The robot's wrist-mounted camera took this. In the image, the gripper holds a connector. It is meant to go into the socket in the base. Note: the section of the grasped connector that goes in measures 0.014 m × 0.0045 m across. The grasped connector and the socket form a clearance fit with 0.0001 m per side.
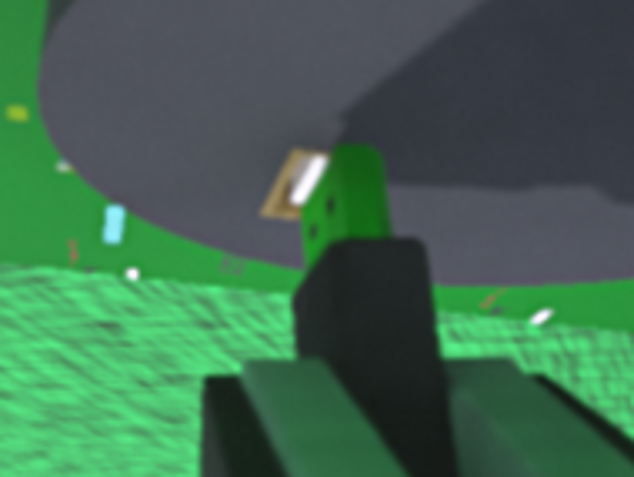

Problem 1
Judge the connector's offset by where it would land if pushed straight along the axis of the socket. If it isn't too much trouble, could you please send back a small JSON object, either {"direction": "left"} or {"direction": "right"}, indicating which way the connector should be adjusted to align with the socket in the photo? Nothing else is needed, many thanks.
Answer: {"direction": "left"}

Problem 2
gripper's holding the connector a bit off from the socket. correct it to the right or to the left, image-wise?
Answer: to the left

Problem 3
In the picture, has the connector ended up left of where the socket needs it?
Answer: No

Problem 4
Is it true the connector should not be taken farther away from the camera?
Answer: No

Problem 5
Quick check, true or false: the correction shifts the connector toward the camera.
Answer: False

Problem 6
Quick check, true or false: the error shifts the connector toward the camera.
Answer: True

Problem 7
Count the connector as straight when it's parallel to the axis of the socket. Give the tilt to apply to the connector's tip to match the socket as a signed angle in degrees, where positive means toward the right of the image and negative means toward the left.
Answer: +7°

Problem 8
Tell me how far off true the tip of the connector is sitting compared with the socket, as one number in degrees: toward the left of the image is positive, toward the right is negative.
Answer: 7°

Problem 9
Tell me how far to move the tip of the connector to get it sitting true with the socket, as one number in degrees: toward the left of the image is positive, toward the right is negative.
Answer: -7°
